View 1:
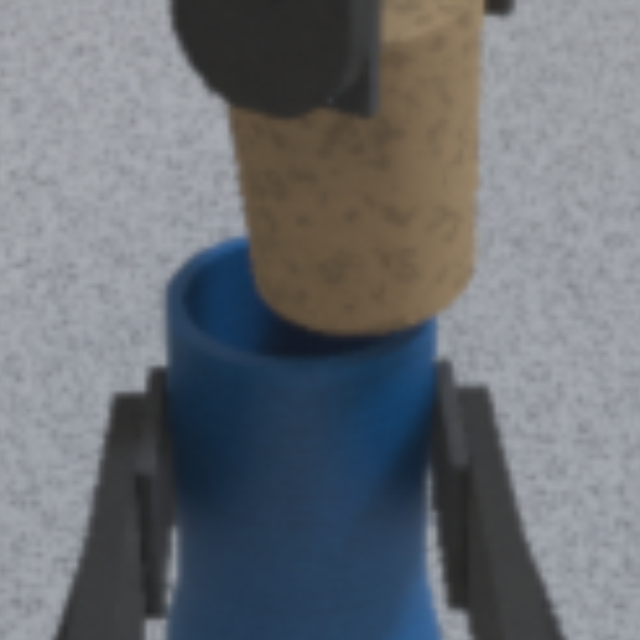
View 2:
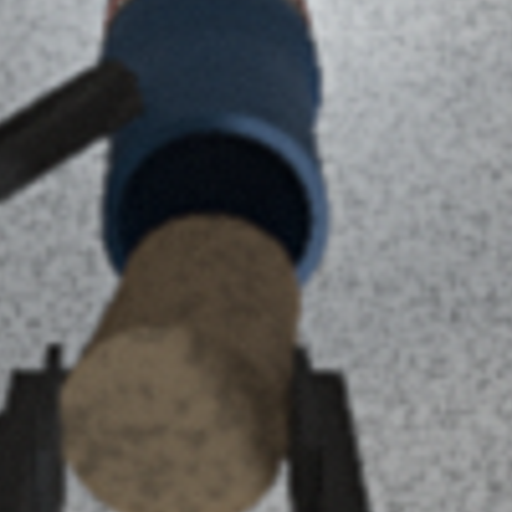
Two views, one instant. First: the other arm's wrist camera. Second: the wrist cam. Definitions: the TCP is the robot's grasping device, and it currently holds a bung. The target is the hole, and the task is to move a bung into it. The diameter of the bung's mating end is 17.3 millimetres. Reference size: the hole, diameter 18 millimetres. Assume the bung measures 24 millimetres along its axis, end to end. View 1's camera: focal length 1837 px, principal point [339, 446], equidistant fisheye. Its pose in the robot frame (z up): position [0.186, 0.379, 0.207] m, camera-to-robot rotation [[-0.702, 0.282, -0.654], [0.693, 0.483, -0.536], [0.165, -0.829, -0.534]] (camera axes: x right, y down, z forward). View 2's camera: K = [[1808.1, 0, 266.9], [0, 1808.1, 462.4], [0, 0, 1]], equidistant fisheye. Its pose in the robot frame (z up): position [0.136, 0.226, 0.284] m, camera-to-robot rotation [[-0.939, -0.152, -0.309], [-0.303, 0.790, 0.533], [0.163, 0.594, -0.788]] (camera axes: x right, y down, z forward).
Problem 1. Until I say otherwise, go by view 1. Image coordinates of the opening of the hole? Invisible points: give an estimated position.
[300, 295]

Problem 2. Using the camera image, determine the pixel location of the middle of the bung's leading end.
[364, 263]

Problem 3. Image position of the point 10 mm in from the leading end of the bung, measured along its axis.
[356, 152]

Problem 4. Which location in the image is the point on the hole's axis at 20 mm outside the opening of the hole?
[299, 57]

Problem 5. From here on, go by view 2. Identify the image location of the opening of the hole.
[214, 222]

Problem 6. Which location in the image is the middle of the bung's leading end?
[211, 300]

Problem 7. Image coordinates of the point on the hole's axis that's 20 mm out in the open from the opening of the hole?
[218, 318]

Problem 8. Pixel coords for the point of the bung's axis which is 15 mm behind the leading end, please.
[187, 378]

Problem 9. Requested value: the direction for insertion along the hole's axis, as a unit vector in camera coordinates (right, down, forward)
[-0.04, -0.51, 0.86]

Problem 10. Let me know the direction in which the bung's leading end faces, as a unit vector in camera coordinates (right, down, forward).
[0.10, -0.51, 0.86]

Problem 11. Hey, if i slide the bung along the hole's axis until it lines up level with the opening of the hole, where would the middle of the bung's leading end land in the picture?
[210, 278]

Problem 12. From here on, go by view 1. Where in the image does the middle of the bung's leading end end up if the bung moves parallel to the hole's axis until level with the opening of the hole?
[363, 316]

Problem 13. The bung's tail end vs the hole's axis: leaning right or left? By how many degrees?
4° left

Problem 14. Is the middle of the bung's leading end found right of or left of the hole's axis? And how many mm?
4.8 mm right

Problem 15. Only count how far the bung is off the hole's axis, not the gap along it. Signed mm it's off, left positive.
-4.8 mm

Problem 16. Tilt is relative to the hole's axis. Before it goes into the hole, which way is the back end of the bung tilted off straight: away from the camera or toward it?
The back end is tilted 7° toward the camera.

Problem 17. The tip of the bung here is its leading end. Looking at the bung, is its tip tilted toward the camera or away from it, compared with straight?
away

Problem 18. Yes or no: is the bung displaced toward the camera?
Yes
